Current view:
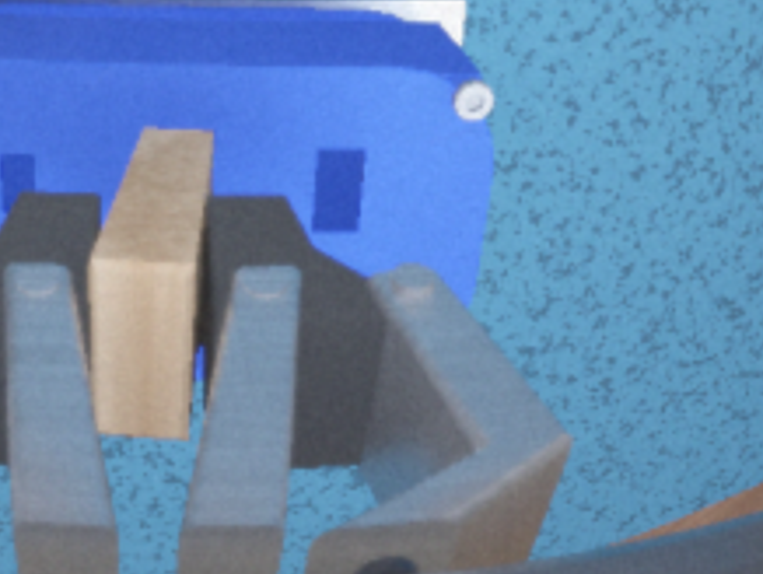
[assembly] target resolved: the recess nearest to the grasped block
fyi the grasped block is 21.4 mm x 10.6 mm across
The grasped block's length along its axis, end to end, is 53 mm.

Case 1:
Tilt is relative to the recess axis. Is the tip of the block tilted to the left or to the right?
The tip is tilted to the right.

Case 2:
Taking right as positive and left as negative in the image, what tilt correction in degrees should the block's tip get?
-3°

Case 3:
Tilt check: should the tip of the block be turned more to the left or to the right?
left

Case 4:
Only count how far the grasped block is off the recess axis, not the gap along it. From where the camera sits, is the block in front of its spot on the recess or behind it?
in front

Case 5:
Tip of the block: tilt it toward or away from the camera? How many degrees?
Toward, 8°

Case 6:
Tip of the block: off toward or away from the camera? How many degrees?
Away, 8°

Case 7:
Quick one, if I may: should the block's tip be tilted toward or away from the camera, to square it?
Toward
